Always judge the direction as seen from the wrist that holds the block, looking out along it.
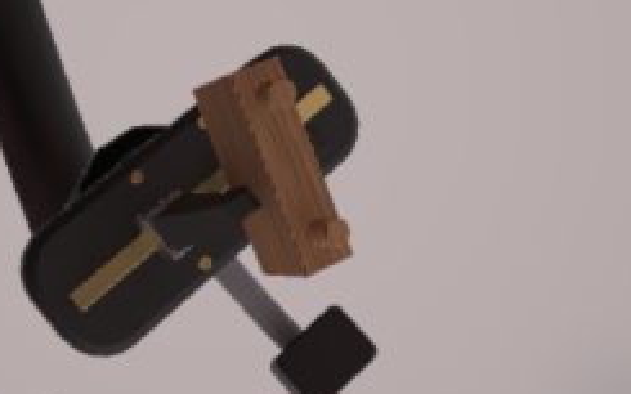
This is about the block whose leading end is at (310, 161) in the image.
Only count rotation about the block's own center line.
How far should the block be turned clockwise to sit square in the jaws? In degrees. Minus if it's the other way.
17
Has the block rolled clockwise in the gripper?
No
